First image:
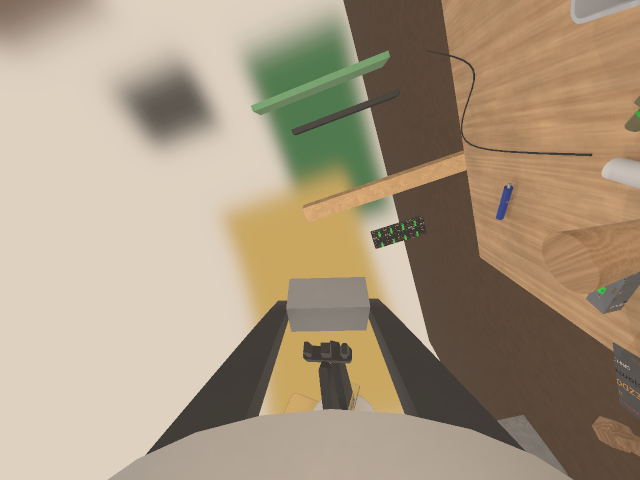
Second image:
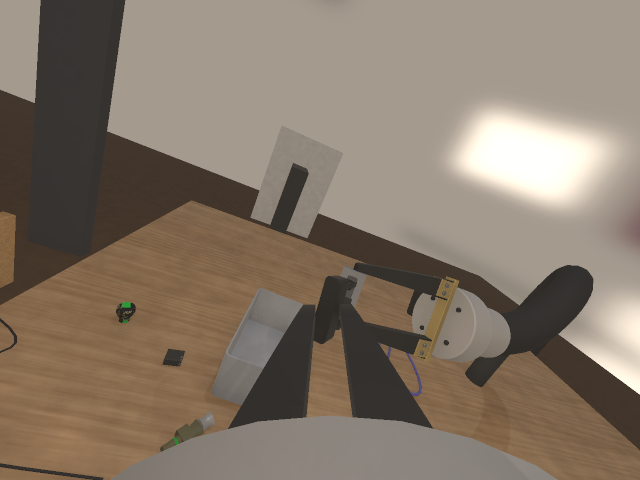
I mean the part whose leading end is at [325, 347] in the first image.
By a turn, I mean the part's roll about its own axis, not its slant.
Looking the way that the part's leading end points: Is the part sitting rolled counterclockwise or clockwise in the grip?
Clockwise
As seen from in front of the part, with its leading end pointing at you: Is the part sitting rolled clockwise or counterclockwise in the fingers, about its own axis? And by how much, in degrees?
Counterclockwise, 18.5°
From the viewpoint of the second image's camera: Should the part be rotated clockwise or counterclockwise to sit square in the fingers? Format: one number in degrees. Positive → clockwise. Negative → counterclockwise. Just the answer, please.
-18.5
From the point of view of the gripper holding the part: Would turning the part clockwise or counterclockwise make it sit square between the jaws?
Counterclockwise
